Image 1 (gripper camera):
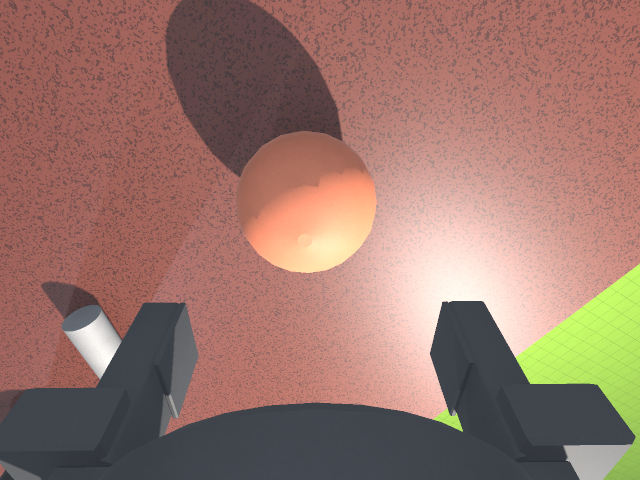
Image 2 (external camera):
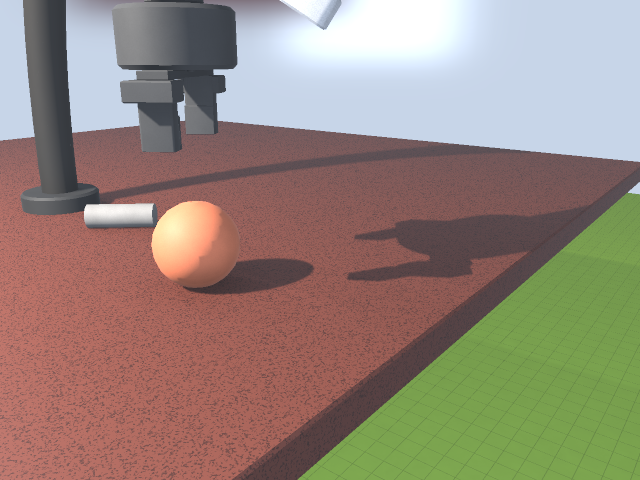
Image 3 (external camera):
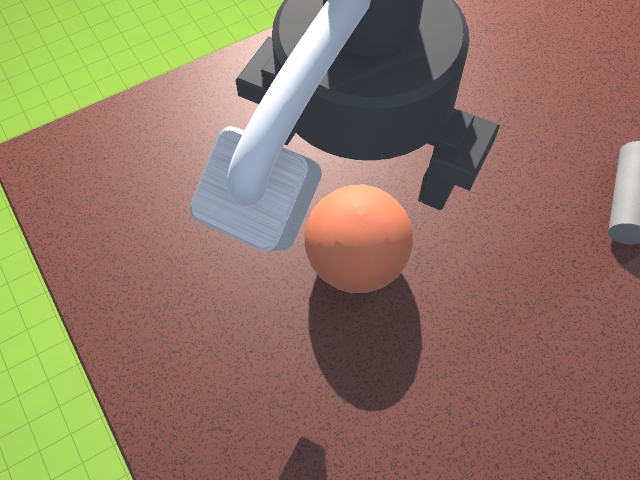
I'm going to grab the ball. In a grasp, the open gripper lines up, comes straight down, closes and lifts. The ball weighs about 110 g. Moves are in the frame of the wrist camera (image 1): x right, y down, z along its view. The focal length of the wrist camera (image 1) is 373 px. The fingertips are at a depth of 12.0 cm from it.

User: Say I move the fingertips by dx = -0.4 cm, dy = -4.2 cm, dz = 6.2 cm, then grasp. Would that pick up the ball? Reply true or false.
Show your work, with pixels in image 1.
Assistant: Open fingertips: [226, 212] and [387, 212]
Their height above the table: 4.3 cm
Way in: clear.
The fingers overlap it by 2.6 cm from their tips.
Width at the pads: 6.6 cm
Once gripped, the pads press on it about 10° from head-on.
Weight: about 110 g
Center of mass: [306, 203], 0.1 cm horizontally from the middle of where it's gripped
The pads can hold that.
Answer: true
